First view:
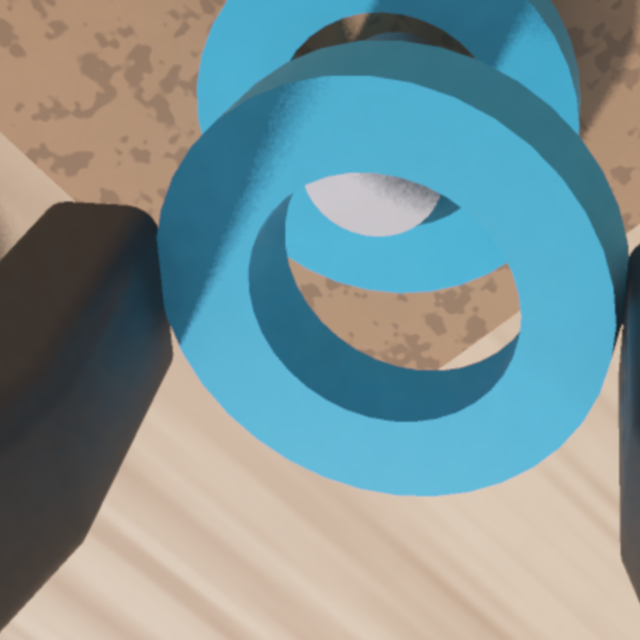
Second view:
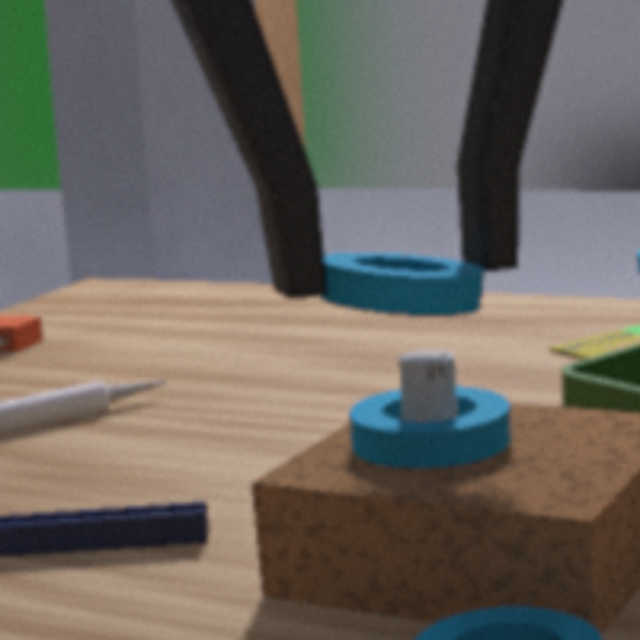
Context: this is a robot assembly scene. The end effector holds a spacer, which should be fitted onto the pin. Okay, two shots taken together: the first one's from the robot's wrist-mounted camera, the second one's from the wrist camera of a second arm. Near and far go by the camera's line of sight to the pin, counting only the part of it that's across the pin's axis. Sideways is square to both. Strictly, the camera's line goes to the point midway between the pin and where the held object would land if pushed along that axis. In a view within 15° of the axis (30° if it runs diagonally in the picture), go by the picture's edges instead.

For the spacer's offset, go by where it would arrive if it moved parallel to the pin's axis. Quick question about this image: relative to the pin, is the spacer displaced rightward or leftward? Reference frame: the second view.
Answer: It's displaced leftward.

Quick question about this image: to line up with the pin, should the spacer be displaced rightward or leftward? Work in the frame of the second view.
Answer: It should be displaced rightward.

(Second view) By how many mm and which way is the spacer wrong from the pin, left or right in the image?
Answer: 4.8 mm left

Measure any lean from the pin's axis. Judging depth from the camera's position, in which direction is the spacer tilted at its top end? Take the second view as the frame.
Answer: Away from the camera's position

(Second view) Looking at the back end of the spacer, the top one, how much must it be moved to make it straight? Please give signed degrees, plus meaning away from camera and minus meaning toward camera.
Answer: -3°

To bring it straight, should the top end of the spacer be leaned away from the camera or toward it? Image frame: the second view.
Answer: Lean it 3 degrees toward the camera.

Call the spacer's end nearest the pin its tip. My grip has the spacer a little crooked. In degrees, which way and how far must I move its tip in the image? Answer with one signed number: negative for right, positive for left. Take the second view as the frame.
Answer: -8°

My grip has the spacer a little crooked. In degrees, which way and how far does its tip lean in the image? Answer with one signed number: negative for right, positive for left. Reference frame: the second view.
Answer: 8°
